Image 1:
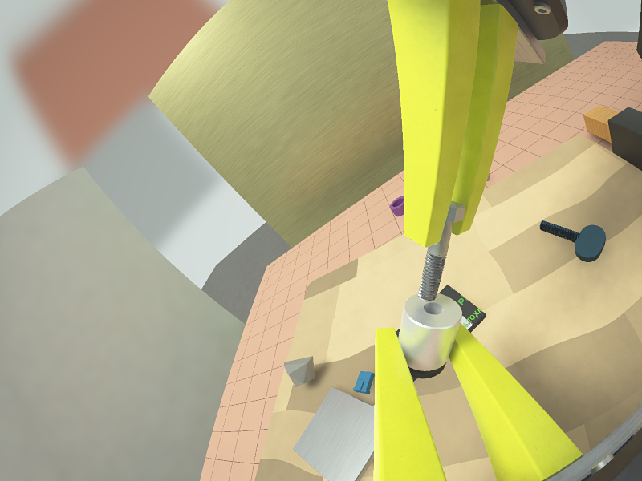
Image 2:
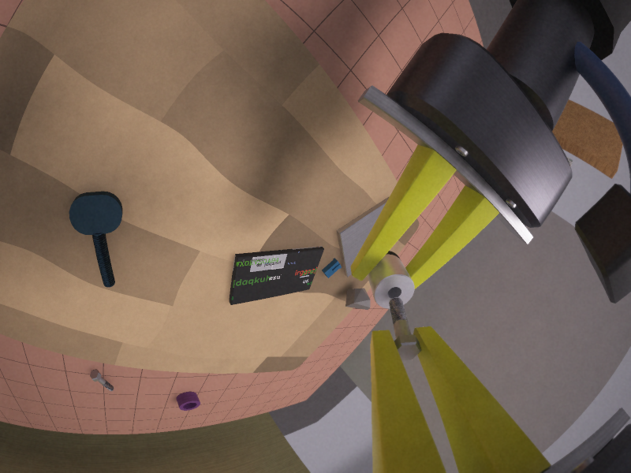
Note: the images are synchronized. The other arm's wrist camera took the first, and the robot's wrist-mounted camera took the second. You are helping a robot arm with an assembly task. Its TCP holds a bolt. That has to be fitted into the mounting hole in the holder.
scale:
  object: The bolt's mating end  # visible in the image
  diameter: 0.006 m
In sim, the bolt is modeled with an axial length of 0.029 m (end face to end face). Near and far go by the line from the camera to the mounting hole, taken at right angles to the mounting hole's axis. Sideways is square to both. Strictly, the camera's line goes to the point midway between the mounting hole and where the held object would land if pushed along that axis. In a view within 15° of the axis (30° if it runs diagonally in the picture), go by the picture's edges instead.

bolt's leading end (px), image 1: [426, 297]
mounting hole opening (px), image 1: [433, 308]
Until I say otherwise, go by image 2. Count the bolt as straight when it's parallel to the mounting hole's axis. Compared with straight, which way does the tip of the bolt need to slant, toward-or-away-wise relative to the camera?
Toward the camera
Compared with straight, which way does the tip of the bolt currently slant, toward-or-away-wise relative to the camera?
Away from the camera
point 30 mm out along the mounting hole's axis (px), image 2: [415, 343]
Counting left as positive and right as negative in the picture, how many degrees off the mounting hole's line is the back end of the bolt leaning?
5.0°
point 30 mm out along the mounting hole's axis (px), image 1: [449, 210]
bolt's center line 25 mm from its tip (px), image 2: [405, 344]
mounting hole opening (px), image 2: [394, 292]
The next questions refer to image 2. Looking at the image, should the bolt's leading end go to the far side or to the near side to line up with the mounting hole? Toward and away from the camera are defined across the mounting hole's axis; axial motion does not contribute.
near side
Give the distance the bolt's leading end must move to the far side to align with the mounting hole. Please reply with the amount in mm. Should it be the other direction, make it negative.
-3.0
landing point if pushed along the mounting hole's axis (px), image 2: [394, 298]
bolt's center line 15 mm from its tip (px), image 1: [437, 250]
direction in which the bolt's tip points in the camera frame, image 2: [0.09, -0.40, 0.91]
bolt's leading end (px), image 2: [395, 302]
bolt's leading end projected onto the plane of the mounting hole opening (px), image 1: [425, 304]
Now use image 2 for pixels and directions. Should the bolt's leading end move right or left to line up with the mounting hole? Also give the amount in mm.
right, 1.1 mm
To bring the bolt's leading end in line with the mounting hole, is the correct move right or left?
right
